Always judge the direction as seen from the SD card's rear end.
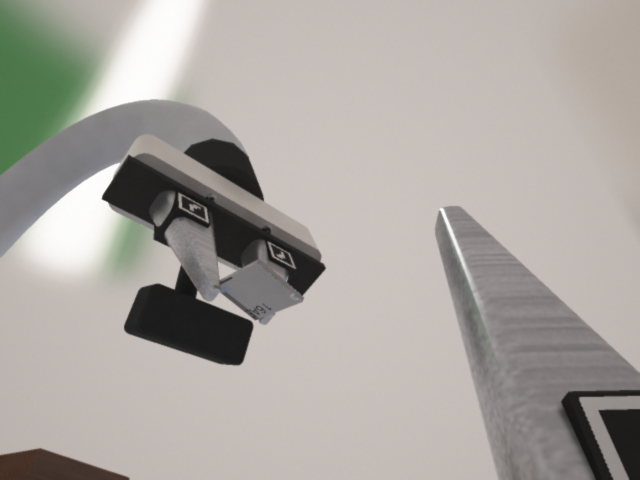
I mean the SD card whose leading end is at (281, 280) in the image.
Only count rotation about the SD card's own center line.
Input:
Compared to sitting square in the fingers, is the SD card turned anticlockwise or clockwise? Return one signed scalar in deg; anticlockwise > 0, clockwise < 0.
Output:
15
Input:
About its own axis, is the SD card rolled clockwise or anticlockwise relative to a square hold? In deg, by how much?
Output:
15° anticlockwise
